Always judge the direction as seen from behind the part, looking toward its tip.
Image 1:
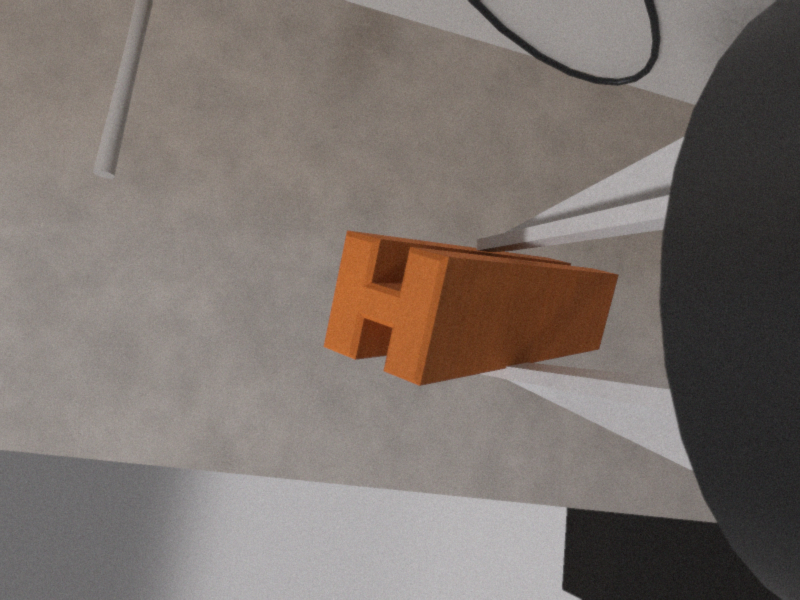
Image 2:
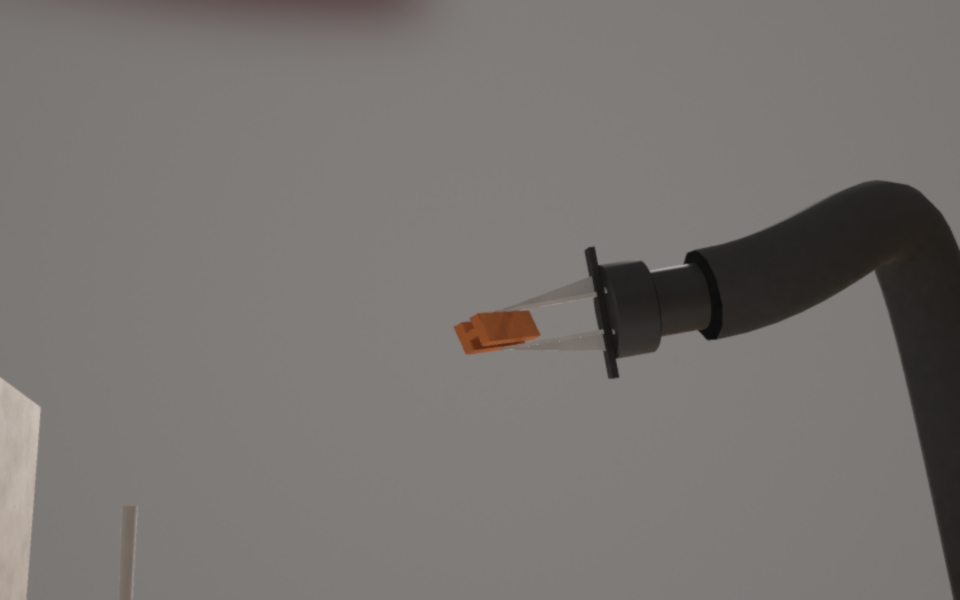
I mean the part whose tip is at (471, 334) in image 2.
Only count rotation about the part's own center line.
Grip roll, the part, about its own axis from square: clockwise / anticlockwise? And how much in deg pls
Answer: 16 degrees clockwise
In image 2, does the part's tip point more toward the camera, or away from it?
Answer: toward
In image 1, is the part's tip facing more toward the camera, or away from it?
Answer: away
